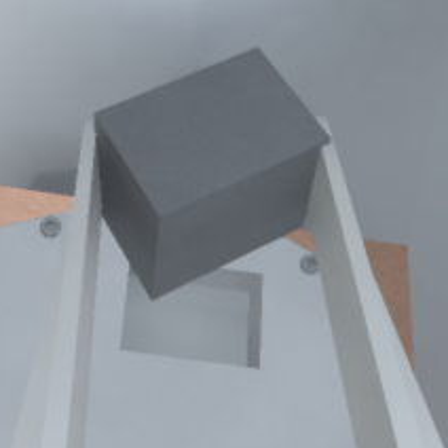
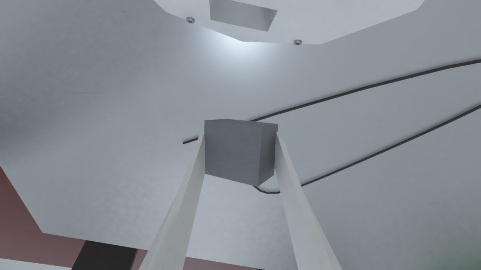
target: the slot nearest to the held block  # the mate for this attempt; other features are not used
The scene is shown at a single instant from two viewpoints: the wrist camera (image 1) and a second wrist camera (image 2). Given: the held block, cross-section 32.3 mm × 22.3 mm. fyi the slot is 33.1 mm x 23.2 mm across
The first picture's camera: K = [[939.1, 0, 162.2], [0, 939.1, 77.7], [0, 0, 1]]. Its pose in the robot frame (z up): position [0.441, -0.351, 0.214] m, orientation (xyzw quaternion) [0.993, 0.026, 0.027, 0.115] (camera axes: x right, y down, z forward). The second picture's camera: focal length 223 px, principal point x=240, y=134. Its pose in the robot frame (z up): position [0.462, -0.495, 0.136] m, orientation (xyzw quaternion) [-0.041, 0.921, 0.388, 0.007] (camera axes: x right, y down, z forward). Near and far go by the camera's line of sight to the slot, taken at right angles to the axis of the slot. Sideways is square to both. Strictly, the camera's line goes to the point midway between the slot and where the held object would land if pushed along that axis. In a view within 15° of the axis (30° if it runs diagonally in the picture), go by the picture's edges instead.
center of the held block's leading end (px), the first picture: x=198, y=215
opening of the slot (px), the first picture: x=193, y=310
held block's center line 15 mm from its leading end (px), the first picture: x=205, y=171
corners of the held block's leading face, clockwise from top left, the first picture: x=94, y=204, x=239, y=140, x=302, y=227, x=151, y=301
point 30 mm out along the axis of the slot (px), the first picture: x=219, y=267
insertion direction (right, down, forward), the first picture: [-0.15, 0.51, 0.84]
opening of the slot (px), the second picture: x=241, y=15
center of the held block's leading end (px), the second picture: x=242, y=122
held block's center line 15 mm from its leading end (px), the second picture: x=240, y=150
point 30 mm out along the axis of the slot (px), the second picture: x=232, y=72
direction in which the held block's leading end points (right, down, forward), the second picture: [0.06, -0.99, -0.14]
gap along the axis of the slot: 55.2 mm
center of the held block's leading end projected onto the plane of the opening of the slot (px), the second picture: x=258, y=19
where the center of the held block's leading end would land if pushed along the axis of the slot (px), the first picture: x=155, y=306
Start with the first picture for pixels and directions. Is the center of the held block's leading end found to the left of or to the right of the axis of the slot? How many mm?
8.6 mm left
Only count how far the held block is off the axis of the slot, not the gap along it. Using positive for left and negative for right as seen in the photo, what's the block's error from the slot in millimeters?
+8.6 mm
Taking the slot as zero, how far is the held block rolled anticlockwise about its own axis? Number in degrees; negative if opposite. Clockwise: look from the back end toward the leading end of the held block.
+33
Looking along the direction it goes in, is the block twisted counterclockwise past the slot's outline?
Yes.
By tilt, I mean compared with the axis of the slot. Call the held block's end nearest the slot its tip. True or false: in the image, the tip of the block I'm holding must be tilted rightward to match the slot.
False
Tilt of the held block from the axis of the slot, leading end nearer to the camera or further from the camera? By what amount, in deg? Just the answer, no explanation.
4° nearer
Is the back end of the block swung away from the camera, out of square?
Yes
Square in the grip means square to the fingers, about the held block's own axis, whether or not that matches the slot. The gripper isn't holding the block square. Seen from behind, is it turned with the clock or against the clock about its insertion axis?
It's turned against the clock.
